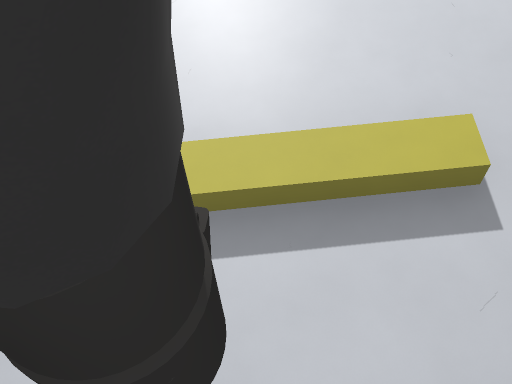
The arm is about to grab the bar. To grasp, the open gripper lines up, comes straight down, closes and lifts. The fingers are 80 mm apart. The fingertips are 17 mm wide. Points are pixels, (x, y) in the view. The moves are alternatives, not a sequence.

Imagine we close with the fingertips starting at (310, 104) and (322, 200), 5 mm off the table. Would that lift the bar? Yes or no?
Yes

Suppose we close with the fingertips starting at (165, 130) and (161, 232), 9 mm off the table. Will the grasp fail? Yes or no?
No

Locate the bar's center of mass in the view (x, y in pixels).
(319, 164)

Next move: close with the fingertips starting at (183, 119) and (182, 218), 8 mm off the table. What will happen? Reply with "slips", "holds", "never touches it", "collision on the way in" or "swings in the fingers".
holds

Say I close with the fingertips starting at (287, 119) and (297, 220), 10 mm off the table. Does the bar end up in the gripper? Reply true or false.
true

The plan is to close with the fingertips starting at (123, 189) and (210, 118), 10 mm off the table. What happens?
It slips out as the fingers close.

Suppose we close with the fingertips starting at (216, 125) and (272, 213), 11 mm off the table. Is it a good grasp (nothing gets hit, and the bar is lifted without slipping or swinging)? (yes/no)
no

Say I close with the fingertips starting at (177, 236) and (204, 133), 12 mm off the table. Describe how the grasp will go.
It swings in the fingers, since they grip too far from its center of mass.

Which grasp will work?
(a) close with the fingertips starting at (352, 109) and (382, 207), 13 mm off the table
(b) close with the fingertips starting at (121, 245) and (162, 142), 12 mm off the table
(a)

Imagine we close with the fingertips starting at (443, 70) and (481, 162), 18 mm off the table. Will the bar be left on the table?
Yes

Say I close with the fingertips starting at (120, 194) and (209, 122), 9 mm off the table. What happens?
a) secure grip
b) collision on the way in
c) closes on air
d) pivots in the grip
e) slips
e

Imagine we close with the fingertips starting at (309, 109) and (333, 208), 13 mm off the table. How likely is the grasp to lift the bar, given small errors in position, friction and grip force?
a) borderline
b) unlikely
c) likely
c
